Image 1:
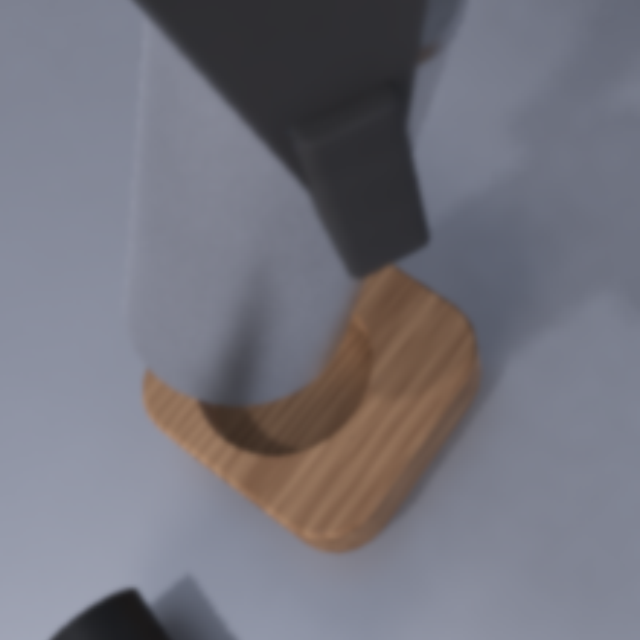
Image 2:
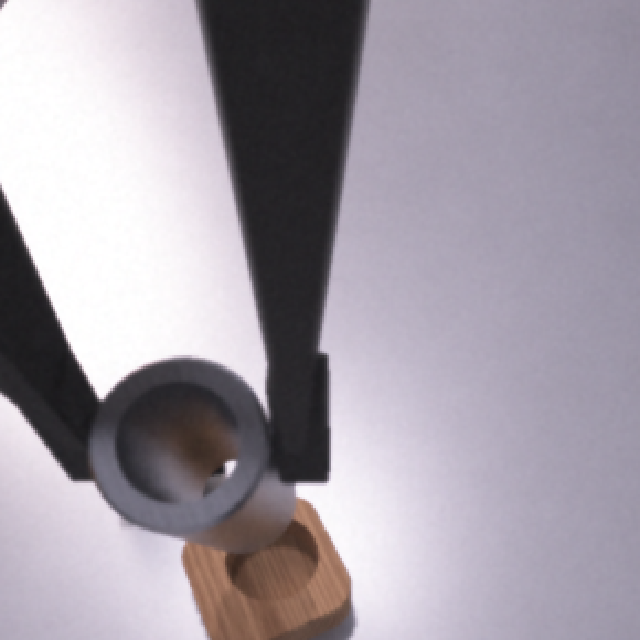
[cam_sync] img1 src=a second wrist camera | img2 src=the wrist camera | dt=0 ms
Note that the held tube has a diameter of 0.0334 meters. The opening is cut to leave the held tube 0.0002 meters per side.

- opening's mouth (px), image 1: (284, 365)
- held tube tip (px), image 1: (240, 303)
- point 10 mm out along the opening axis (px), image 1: (272, 349)
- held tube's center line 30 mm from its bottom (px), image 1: (265, 188)
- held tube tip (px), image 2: (240, 497)
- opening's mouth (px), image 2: (272, 556)
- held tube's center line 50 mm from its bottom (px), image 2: (204, 465)
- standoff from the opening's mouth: 44.4 mm
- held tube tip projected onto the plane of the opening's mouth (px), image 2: (258, 557)
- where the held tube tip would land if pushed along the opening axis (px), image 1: (296, 387)
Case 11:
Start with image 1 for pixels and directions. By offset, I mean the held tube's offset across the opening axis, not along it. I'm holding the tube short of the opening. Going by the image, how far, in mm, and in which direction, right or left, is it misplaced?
2.8 mm, right
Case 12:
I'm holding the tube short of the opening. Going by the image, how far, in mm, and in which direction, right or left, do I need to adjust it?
2.8 mm, left
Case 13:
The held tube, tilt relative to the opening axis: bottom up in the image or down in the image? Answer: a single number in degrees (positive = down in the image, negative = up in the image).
11
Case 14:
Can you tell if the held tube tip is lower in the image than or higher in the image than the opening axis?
lower
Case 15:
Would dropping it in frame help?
No
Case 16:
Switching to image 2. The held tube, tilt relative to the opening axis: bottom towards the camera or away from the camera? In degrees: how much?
away, 20 degrees
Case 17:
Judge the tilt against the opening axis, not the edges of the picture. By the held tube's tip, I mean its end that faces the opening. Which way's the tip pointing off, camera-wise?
Away from the camera.
